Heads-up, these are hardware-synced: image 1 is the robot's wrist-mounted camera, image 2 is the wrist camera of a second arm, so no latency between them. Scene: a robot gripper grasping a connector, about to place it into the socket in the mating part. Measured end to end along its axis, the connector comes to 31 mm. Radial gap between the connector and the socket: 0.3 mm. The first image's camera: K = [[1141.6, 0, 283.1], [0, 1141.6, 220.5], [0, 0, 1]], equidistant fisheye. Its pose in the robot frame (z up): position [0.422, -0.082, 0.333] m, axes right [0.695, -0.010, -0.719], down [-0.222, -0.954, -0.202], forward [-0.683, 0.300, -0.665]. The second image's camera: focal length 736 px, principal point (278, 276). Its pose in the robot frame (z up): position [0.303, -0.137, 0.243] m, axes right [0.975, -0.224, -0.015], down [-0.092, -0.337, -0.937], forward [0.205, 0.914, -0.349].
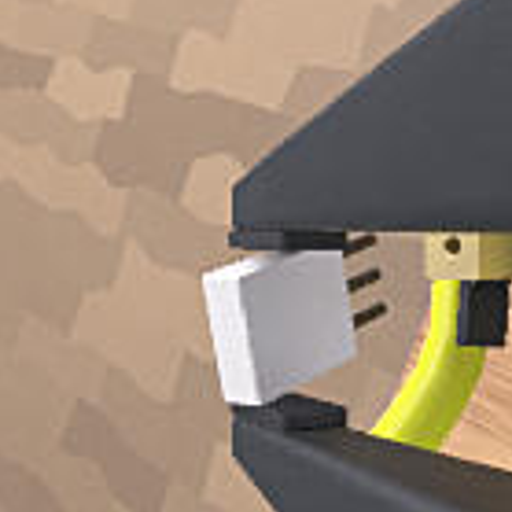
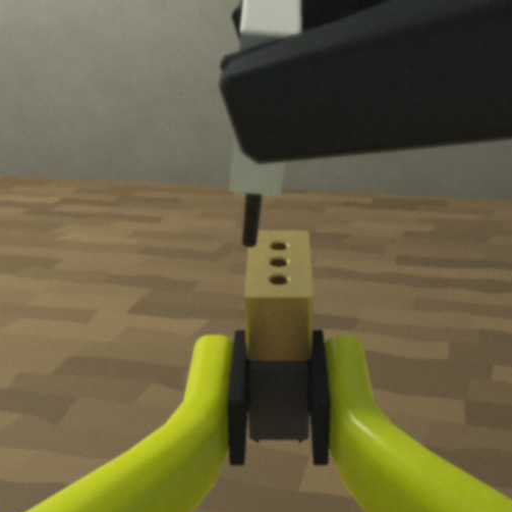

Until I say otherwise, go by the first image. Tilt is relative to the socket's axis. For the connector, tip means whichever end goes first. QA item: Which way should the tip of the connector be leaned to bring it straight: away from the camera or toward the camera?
The tip should be leaned 6° toward the camera.
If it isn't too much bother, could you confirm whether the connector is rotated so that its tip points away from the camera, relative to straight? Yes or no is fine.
Yes
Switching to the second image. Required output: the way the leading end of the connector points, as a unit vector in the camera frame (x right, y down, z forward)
[-0.10, 0.70, 0.71]
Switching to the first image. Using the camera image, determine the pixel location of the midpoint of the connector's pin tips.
(376, 274)
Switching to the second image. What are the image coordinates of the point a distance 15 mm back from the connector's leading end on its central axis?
(260, 124)
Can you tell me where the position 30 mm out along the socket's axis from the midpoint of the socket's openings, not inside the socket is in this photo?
(278, 69)
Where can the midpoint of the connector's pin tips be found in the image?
(250, 217)
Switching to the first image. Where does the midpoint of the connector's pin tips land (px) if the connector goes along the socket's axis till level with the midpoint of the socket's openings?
(431, 271)
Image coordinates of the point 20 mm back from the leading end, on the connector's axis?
(287, 315)
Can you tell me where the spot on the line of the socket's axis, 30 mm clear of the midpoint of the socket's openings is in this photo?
(307, 210)
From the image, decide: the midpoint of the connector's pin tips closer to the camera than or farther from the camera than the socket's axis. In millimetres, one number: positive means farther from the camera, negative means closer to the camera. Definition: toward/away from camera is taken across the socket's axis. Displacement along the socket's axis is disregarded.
+4.1
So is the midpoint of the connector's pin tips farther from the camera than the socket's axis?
yes
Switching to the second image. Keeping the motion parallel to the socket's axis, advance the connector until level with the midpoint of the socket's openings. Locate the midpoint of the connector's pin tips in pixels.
(252, 293)
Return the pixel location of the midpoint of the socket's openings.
(278, 261)
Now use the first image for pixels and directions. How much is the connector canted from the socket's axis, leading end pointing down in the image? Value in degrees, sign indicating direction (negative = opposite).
-13
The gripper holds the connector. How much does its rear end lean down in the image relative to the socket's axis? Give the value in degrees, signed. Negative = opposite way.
+13
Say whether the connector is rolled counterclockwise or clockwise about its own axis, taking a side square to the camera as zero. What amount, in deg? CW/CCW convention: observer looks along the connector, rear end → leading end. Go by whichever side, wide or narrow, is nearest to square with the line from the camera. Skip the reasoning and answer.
21° clockwise
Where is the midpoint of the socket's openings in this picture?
(451, 211)
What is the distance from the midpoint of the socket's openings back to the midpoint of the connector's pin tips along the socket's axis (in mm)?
12.4
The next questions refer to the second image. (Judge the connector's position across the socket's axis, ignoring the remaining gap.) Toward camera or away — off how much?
8.8 mm toward the camera.
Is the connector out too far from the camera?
No
